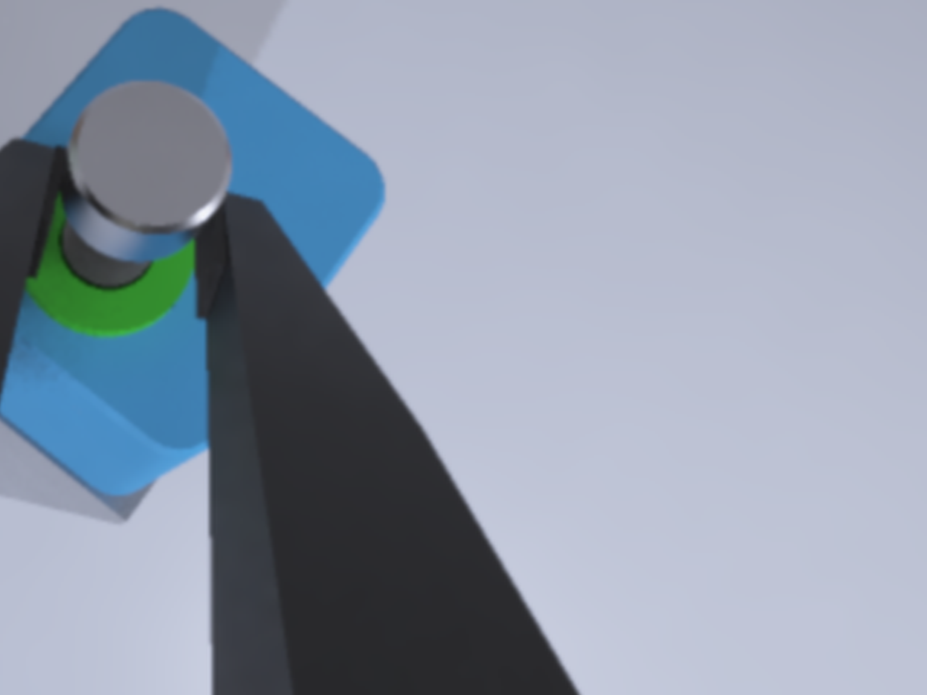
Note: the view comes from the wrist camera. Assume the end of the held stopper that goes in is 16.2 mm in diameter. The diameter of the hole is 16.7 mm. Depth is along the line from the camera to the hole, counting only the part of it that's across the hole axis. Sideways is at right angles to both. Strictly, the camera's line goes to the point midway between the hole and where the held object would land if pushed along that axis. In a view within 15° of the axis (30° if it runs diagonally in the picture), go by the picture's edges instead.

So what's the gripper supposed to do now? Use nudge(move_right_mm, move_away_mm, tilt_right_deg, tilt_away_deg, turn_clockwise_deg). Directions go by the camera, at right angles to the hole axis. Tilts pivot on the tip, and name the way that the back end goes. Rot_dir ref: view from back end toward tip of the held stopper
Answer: nudge(0.0, 0.0, 0, 0, 0)

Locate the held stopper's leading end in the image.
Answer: [108, 240]

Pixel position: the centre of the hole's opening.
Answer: [107, 242]

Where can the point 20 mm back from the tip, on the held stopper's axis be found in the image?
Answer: [128, 202]

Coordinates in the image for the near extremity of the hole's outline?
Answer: [86, 285]

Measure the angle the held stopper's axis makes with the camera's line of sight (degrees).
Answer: 19

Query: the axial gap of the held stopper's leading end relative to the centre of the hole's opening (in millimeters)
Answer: 1.1

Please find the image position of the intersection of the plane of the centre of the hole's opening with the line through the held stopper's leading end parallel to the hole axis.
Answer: [107, 242]

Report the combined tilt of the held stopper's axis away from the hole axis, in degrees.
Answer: 0
